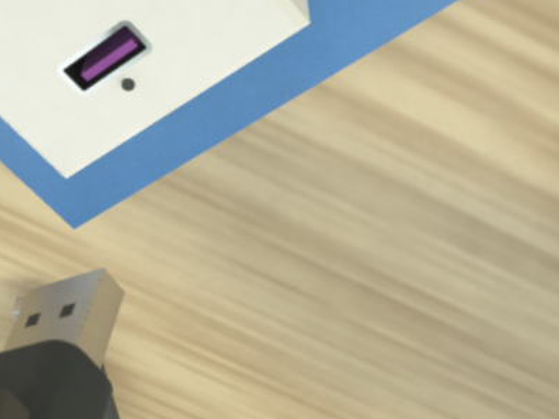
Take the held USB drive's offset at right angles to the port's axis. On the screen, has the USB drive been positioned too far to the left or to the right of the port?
It has been positioned too far to the right.
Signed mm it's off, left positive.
-3.2 mm
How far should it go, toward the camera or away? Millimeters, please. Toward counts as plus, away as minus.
+13.0 mm
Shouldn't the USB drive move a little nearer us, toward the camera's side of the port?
Yes
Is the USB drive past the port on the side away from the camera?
Yes
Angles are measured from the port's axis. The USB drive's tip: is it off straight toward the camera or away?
Toward, by 6°.
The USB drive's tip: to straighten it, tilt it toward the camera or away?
Away, by 6°.
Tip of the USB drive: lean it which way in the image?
Left
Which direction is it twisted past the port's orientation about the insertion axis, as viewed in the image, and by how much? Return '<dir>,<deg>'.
clockwise,6
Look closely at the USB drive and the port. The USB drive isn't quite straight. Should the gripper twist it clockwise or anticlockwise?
anticlockwise
